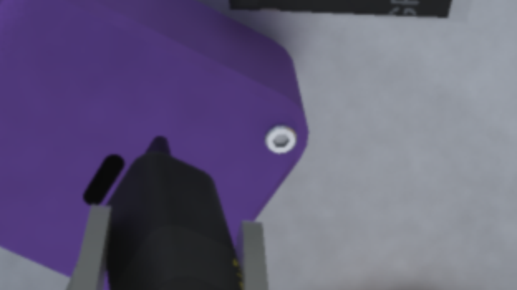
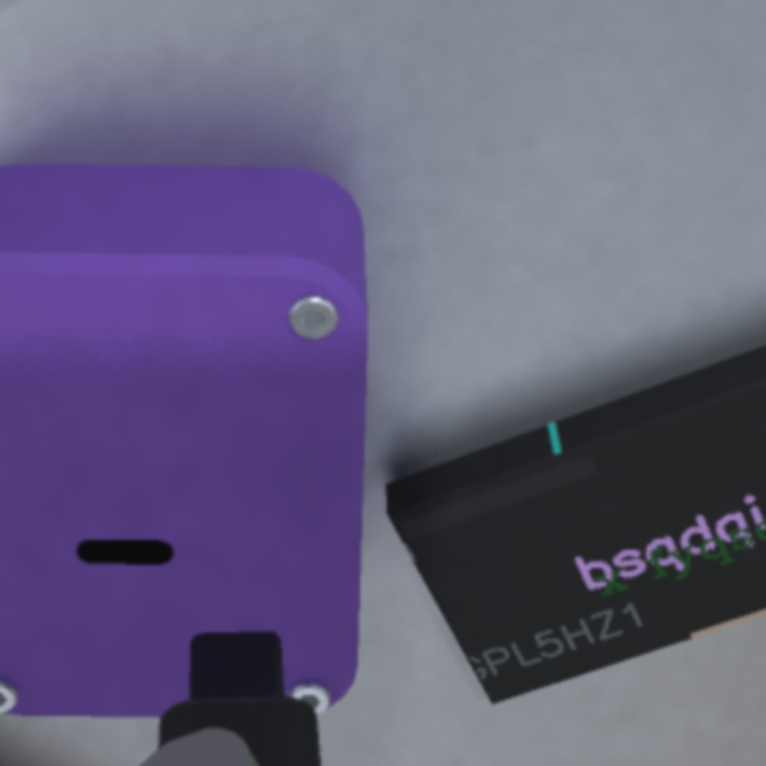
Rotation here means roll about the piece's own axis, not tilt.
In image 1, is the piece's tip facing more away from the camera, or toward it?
away

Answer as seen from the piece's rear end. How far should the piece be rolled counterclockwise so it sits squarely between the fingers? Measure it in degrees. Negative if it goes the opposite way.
25.0
